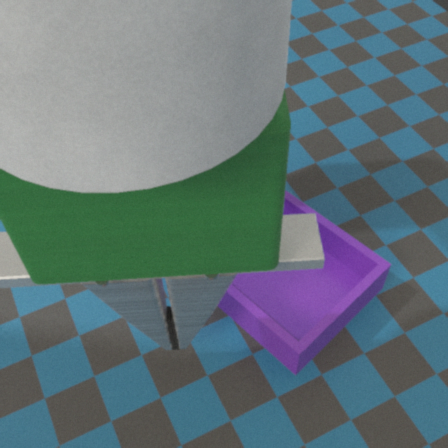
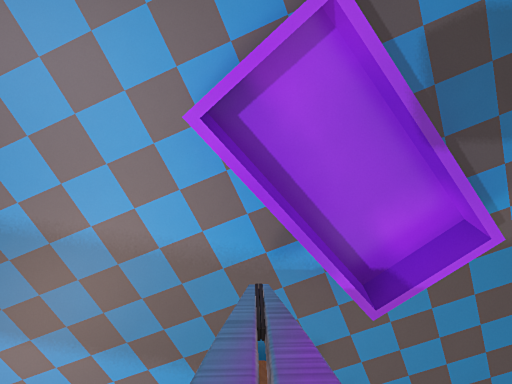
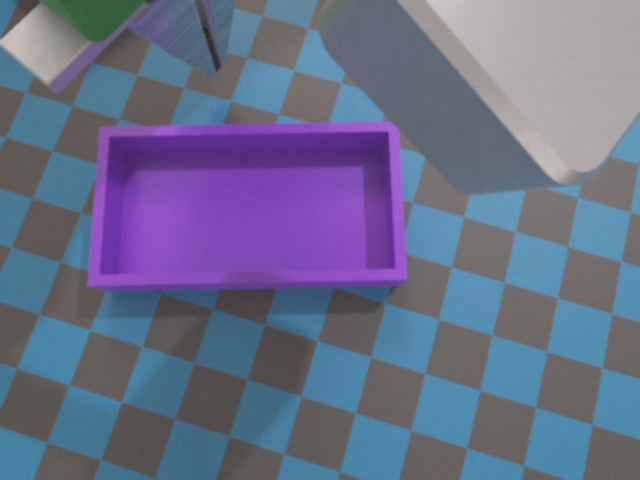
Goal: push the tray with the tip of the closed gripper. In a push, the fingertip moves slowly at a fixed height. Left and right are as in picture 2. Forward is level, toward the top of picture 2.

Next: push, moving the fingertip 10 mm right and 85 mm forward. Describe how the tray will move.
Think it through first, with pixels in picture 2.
The push goes from (258, 289) to (288, 82).
In picture 2, it goes mostly up.
The center of mass is at (347, 172). Projected to the push's height, it's at (352, 177).
The push's line passes left of the center of mass.
Pushing up, left of the center of mass, turns it clockwise.
Answer: It slides, and turns clockwise by about 30° (seen from above).

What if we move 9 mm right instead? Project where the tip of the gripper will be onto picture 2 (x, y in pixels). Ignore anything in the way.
(279, 288)
